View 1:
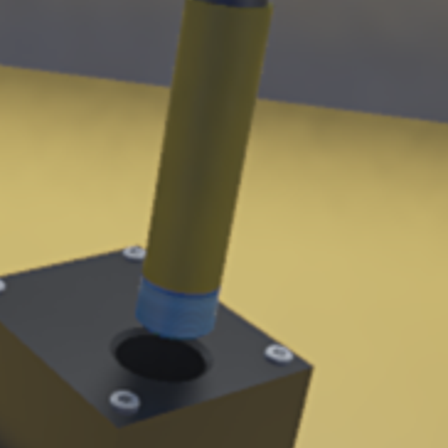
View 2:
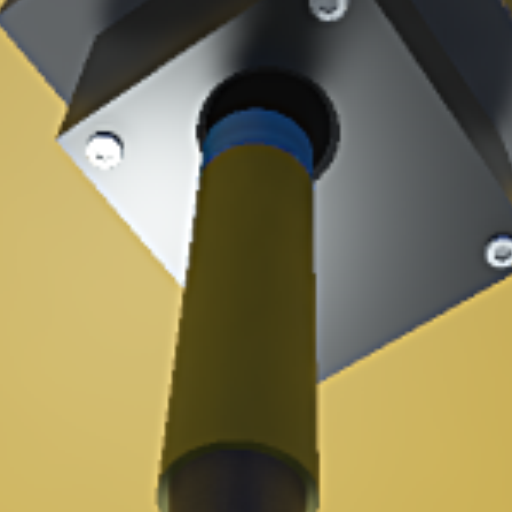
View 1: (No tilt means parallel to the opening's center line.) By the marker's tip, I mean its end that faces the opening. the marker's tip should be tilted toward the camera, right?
no
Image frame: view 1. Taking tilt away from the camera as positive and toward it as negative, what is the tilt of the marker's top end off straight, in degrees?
+5°
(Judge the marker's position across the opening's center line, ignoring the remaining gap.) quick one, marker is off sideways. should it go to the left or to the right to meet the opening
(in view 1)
to the left
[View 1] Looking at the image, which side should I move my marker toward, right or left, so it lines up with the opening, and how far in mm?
Left, 1.5 mm
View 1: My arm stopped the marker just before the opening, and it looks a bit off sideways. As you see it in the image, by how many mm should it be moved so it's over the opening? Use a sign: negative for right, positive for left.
+1.5 mm
